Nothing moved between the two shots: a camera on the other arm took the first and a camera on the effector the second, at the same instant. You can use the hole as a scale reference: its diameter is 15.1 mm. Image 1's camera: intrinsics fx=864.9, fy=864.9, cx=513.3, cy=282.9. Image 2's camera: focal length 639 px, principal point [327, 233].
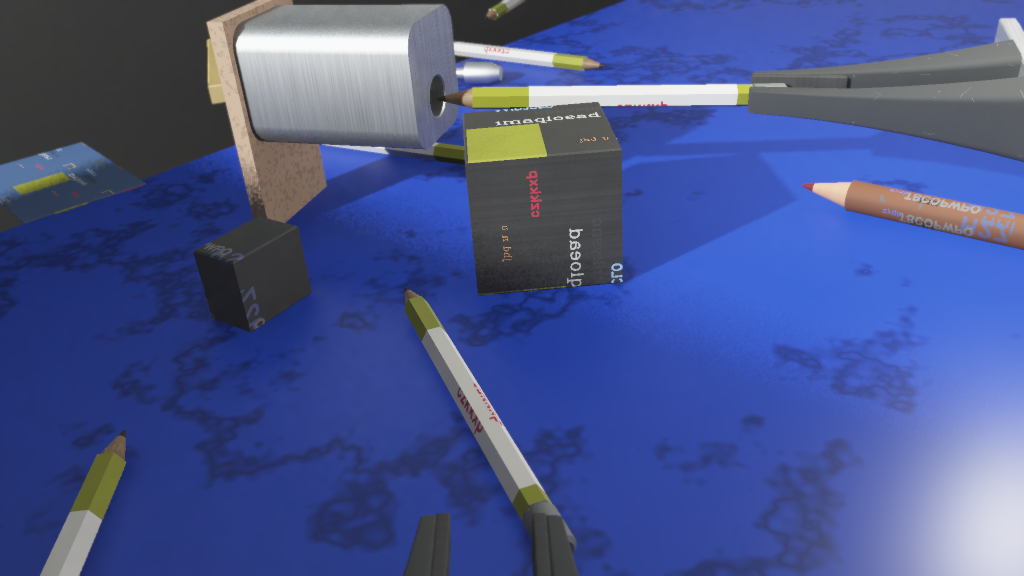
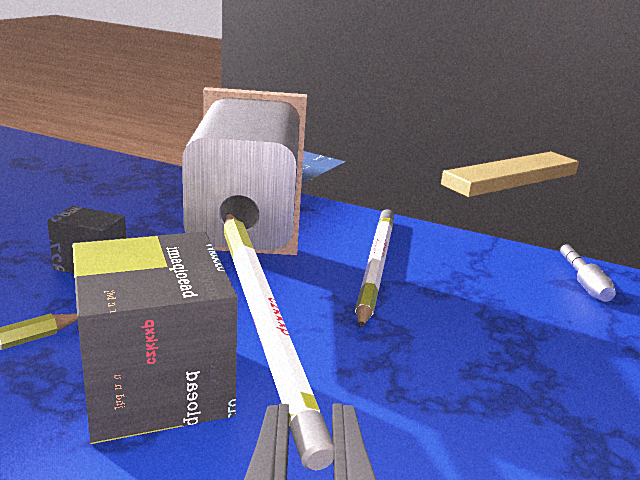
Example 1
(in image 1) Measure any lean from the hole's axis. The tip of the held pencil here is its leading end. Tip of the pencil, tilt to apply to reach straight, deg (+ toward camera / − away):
-16°

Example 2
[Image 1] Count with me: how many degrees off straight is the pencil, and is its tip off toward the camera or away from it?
16 degrees, toward the camera.

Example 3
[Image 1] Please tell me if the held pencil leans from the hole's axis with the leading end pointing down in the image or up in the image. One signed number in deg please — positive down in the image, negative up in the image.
2

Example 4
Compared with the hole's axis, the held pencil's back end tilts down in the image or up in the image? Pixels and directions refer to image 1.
Up

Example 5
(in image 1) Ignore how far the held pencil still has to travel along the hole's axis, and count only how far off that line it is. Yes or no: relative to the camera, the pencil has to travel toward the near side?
No

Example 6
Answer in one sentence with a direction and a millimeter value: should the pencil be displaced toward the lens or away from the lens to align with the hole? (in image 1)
It should be displaced 4 mm away from the lens.
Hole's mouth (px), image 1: [437, 96]
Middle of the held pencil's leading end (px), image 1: [436, 98]
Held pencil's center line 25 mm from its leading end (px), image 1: [504, 98]
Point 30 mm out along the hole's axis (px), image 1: [514, 98]
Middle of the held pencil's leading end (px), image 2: [227, 213]
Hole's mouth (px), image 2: [239, 213]
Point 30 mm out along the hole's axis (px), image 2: [230, 246]
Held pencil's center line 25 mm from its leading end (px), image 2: [239, 243]
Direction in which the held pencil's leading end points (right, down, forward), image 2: [-0.29, -0.47, 0.83]
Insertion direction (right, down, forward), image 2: [-0.02, -0.42, 0.91]
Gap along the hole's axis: 1 mm
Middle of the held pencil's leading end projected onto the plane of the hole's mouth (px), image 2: [228, 211]
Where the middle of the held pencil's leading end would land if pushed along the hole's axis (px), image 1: [433, 98]
